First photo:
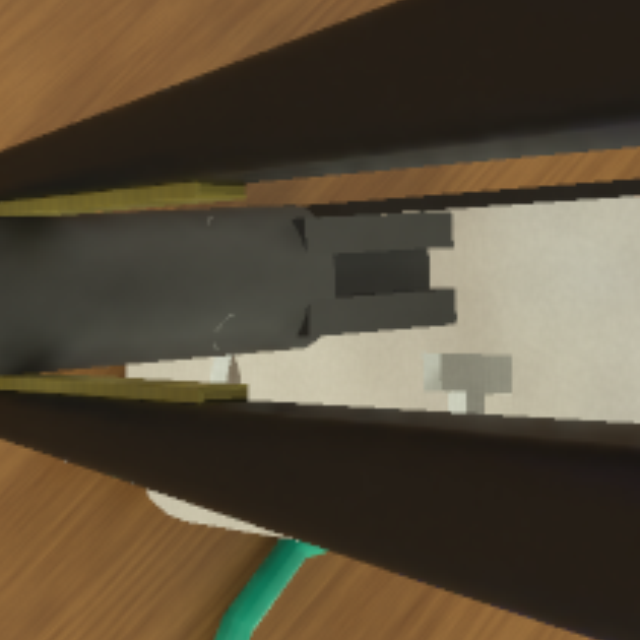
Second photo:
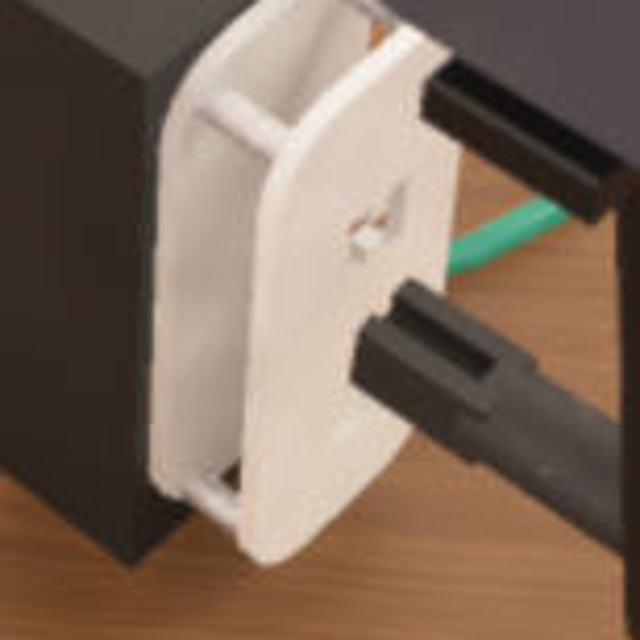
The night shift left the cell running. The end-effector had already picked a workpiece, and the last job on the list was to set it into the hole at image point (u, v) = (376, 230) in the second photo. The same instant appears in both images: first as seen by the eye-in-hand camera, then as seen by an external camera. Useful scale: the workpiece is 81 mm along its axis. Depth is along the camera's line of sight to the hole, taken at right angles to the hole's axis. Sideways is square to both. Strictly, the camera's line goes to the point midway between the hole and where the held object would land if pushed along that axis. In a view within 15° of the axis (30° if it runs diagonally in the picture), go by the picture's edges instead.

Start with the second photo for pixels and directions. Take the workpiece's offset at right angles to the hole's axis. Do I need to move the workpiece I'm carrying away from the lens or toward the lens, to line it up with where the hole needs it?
I need to move it away from the lens.
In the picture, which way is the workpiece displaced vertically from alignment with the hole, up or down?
Down
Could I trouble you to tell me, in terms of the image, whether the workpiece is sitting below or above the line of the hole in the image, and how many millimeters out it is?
Below, 9.8 mm
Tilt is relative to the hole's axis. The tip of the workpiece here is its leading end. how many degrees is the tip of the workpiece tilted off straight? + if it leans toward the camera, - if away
+4°
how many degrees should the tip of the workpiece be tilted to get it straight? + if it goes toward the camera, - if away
-4°
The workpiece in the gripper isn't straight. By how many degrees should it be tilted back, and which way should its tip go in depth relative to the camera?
4°, tip away from the camera
